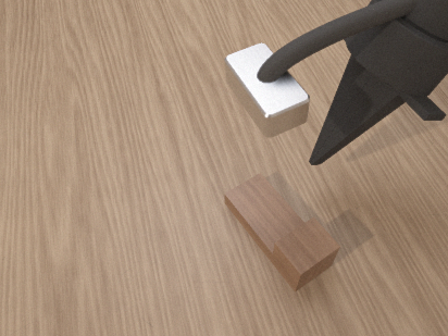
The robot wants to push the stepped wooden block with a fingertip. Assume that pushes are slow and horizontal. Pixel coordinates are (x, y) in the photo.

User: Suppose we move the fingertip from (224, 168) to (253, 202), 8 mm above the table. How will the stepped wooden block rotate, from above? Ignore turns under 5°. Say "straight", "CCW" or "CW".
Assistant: straight
